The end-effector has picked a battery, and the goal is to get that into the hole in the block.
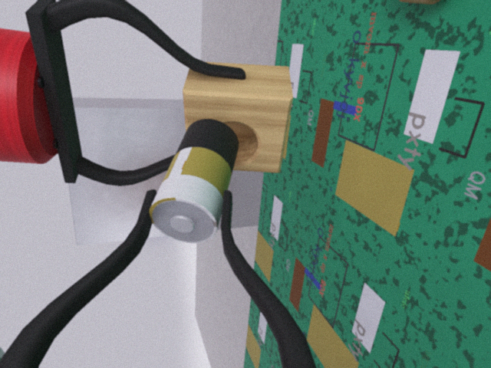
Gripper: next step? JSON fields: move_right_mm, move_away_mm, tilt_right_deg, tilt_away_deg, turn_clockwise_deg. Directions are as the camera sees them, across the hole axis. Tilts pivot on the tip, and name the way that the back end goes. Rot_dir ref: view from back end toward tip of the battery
{"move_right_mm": 10.3, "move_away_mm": 10.6, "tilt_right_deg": 7, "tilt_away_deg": -1, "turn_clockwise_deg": 0}
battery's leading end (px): (212, 141)
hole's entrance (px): (232, 145)
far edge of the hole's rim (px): (229, 164)
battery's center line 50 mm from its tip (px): (182, 222)
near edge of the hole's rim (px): (235, 124)
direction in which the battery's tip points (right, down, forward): [0.16, -0.70, 0.70]
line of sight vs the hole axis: 37.4 degrees
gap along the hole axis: 12.9 mm
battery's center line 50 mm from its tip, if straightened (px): (199, 223)
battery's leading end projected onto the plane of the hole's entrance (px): (214, 126)
